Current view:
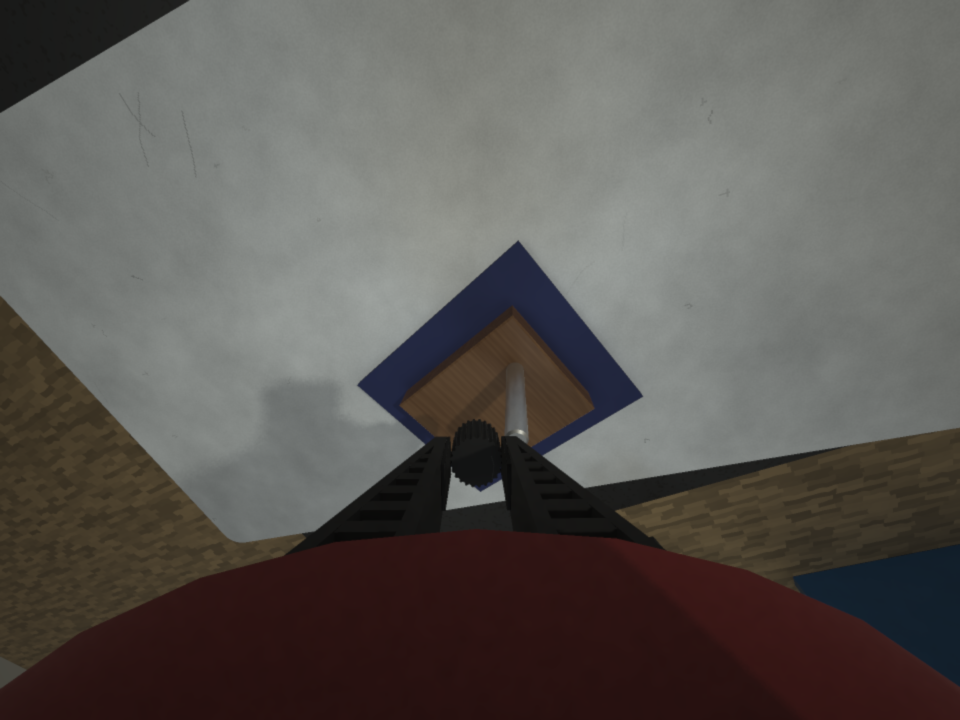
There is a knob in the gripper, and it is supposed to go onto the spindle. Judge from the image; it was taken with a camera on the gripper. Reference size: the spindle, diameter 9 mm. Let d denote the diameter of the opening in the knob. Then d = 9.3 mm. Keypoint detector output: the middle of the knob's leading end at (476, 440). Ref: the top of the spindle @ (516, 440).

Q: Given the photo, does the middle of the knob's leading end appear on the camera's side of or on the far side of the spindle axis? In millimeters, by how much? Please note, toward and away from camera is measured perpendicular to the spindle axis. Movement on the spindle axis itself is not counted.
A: Camera's side, 1.1 mm

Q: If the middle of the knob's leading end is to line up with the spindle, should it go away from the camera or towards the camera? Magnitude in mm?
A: Away, 1.1 mm

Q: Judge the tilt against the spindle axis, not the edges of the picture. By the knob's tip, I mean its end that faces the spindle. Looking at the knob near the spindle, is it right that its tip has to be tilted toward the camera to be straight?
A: Yes

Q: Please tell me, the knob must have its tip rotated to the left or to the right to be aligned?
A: To the right.

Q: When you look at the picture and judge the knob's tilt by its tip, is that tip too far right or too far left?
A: The tip is too far left.
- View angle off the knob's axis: 21°
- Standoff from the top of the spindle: 3.0 mm
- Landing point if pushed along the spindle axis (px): (477, 435)
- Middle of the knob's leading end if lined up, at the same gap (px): (516, 446)
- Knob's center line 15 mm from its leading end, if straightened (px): (472, 471)
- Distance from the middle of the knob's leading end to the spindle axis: 14.7 mm
